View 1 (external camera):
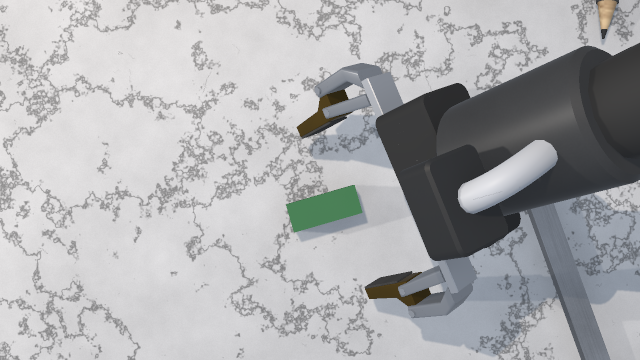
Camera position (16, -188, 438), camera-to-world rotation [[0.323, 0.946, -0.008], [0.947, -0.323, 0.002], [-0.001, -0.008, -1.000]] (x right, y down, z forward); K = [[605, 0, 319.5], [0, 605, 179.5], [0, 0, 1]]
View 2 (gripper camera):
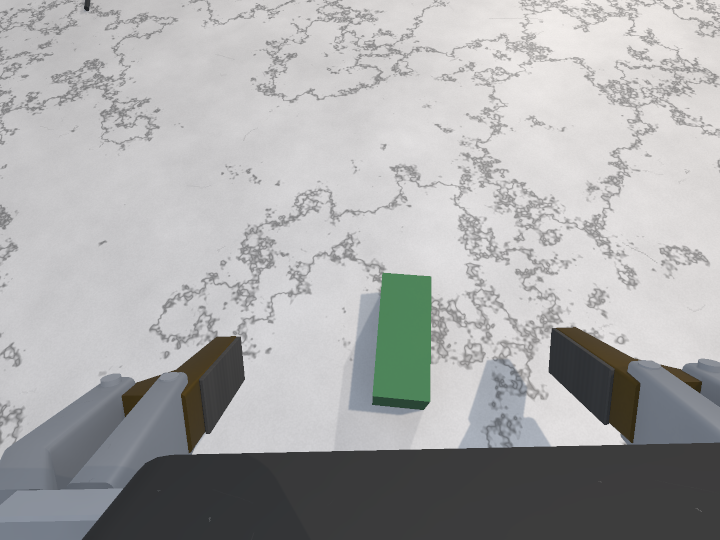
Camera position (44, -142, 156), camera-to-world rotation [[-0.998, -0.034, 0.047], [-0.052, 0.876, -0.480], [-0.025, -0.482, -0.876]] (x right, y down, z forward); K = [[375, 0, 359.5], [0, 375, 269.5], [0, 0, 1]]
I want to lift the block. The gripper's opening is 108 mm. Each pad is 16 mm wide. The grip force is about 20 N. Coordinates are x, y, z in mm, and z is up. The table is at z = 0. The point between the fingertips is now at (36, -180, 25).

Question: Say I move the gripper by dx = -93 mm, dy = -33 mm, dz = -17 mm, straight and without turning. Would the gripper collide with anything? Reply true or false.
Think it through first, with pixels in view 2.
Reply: Path of the gripper's tip: (395, 354) to (613, 299)
Height above the table: 25 mm to 8 mm
After 51 mm, a finger hits the block at (376, 356).
Answer: true

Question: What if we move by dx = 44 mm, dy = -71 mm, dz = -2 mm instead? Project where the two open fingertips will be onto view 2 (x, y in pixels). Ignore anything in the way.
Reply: (181, 202) and (419, 194)
